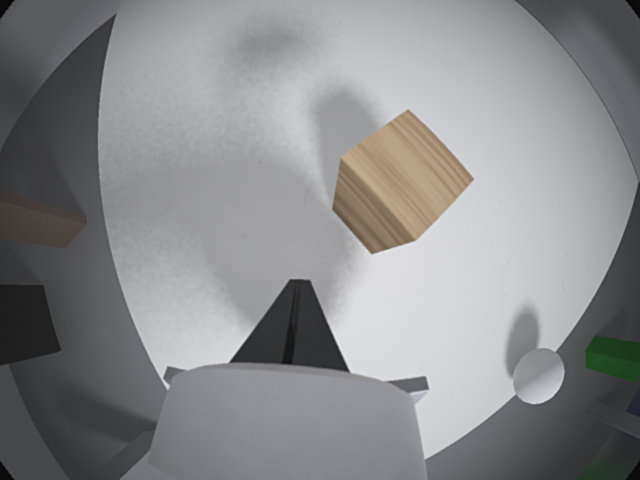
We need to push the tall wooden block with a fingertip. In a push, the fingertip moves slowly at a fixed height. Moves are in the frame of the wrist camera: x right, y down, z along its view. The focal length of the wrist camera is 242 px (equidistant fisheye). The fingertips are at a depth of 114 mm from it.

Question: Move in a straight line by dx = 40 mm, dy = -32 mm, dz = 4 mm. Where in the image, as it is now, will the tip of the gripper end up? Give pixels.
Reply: (382, 220)

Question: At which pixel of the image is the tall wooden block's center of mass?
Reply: (387, 196)

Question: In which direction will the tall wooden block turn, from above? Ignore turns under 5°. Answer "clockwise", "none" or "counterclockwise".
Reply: counterclockwise
